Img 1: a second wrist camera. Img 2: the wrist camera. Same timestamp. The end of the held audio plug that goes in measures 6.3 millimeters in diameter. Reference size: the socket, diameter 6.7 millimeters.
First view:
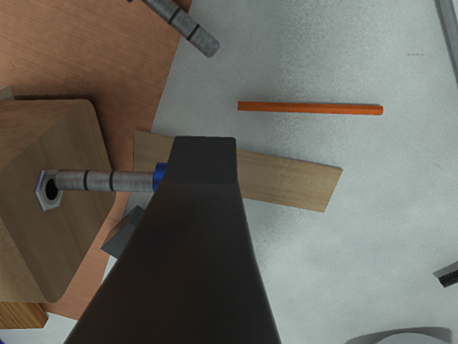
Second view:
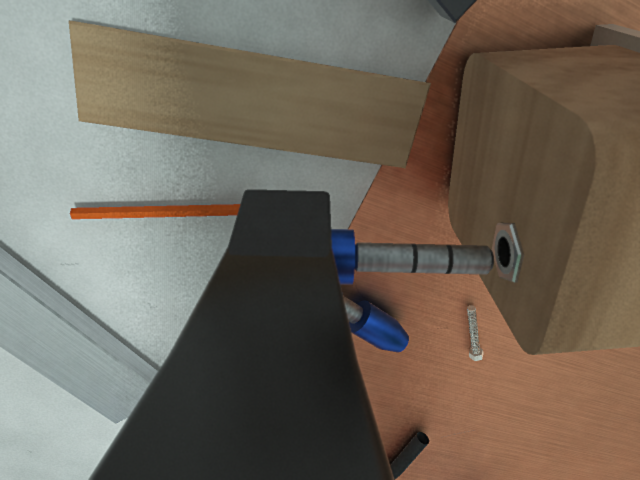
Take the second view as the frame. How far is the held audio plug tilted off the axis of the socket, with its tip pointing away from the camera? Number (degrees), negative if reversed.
0

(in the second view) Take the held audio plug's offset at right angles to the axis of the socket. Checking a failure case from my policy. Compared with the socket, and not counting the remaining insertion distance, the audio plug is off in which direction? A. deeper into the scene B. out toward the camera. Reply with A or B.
A

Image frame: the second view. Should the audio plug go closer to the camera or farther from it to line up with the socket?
Closer

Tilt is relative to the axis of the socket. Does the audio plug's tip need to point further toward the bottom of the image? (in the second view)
No

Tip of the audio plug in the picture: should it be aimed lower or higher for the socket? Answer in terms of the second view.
higher

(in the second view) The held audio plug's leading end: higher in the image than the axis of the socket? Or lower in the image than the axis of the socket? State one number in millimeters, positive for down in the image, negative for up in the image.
1.5

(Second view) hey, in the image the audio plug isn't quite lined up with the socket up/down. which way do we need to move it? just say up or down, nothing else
up

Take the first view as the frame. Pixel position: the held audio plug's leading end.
(57, 179)

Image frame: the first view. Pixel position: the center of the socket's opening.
(51, 189)

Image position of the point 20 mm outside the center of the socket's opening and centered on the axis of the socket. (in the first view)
(116, 189)

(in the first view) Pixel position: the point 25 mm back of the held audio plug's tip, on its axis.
(141, 181)

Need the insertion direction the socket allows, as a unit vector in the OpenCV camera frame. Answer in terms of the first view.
[-1.00, 0.00, 0.08]

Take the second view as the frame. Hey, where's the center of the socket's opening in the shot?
(504, 251)

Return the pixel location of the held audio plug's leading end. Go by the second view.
(490, 260)

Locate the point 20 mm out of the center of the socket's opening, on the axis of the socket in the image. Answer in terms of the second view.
(410, 258)

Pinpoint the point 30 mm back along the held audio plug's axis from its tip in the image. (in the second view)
(352, 256)

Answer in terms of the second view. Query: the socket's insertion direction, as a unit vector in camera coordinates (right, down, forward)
[1.00, -0.07, 0.03]

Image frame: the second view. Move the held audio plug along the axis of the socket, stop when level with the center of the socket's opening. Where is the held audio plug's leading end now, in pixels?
(499, 259)

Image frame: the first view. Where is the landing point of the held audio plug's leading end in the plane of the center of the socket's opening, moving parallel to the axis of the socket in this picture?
(50, 179)
